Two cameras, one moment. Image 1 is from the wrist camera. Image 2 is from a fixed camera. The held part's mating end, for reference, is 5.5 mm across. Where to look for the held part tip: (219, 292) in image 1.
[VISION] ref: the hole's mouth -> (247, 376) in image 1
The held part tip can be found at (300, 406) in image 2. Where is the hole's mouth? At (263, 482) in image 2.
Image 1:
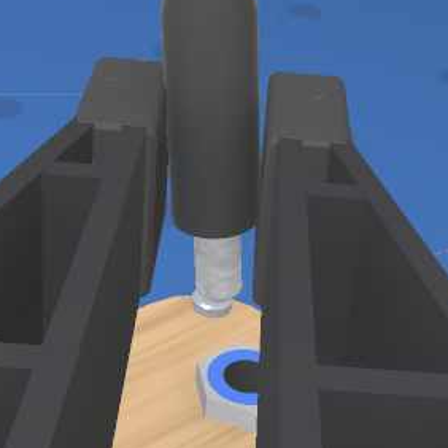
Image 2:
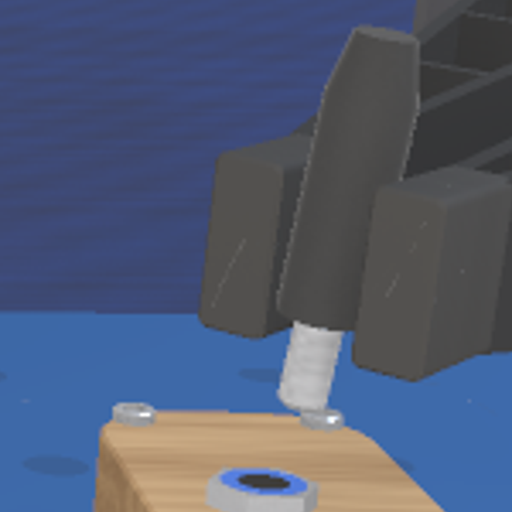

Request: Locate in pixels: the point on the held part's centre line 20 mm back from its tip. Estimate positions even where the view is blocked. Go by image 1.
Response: (214, 145)
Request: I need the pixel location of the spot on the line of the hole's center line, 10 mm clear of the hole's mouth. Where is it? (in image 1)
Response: (257, 311)
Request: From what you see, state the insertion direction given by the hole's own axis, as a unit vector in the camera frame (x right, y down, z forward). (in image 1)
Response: [-0.14, 0.88, 0.46]
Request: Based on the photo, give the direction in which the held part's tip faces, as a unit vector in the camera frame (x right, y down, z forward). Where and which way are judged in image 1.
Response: [0.00, 0.89, 0.46]
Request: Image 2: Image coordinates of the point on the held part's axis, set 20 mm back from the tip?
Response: (338, 239)
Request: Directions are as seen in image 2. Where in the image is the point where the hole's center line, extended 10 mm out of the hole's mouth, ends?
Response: (272, 399)
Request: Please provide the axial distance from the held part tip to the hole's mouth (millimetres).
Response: 10.6
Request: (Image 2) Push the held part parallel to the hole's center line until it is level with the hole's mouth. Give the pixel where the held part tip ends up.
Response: (291, 495)
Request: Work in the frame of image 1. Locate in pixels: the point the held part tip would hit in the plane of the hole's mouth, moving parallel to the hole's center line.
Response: (210, 361)
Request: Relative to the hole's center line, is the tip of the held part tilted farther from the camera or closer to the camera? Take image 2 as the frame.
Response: Farther
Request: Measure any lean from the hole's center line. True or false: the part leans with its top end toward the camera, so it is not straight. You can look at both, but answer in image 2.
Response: True
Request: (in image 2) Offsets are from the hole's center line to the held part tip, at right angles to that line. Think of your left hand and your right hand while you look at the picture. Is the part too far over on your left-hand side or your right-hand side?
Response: It's too far over on the right-hand side.
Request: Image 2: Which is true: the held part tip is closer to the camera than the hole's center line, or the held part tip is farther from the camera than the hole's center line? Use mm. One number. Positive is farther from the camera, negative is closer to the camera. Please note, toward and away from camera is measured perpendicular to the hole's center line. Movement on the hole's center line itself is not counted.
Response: -4.1
